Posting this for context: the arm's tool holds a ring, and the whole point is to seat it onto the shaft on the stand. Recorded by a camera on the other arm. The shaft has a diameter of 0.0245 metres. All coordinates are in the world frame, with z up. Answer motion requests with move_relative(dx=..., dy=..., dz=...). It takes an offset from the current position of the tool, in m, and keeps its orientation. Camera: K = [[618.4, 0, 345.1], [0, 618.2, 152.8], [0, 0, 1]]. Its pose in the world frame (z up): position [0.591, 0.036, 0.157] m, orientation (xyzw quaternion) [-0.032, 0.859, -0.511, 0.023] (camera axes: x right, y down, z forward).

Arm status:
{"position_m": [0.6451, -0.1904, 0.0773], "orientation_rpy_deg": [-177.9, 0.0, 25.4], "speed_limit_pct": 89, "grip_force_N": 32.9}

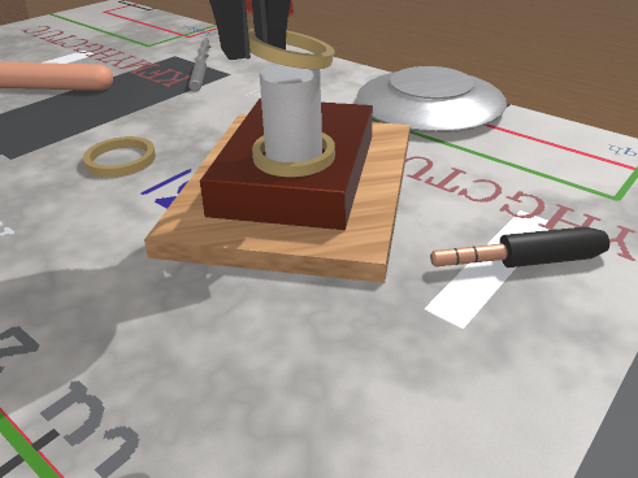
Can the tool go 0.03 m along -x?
move_relative(dx=-0.0300, dy=0.0000, dz=0.0000)
